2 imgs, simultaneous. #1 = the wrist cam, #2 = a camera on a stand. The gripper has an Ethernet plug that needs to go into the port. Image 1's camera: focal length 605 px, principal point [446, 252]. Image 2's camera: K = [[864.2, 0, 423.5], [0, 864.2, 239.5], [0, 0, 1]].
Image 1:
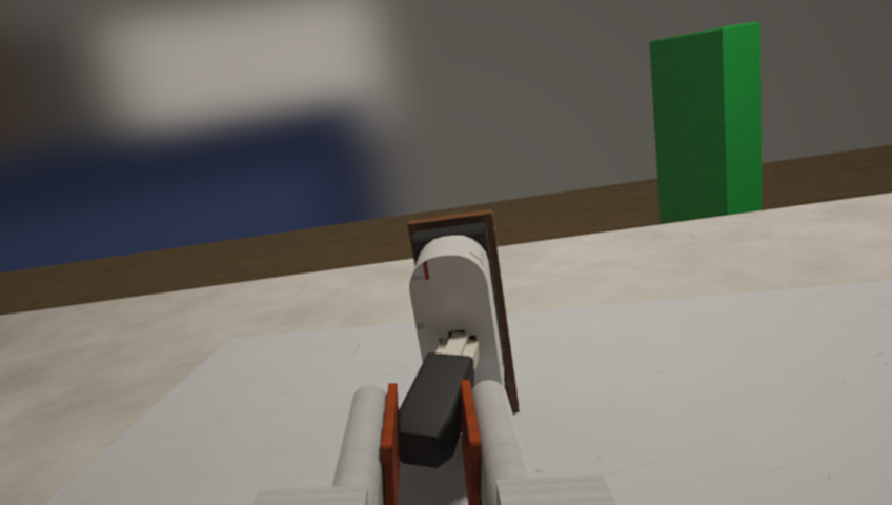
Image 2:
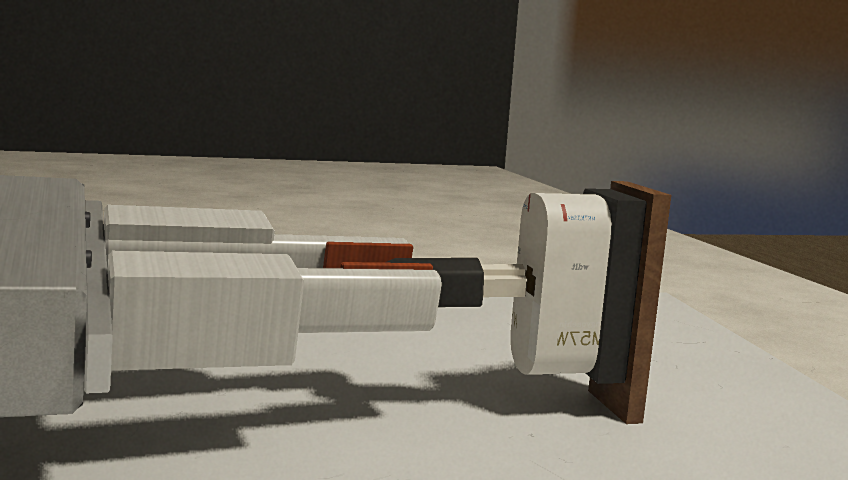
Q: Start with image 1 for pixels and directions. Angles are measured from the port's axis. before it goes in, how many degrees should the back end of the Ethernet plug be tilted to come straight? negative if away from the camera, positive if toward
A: +6°

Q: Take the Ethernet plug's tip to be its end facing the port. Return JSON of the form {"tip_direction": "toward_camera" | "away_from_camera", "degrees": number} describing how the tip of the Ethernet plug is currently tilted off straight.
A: {"tip_direction": "toward_camera", "degrees": 6}

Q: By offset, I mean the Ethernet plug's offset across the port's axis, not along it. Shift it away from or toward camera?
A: Away

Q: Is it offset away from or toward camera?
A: Toward

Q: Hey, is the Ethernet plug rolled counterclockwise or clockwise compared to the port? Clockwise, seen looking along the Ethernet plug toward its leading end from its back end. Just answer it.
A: clockwise

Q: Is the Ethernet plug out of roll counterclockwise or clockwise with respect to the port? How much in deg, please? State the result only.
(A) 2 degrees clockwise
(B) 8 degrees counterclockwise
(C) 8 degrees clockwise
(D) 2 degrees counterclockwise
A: C
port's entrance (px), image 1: [458, 346]
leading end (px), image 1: [461, 347]
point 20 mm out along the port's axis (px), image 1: [454, 376]
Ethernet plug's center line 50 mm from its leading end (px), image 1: [419, 448]
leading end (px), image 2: [523, 281]
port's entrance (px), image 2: [528, 282]
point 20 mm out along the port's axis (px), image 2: [474, 282]
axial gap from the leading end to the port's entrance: 2.5 mm
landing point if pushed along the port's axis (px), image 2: [529, 281]
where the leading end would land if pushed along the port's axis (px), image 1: [461, 344]
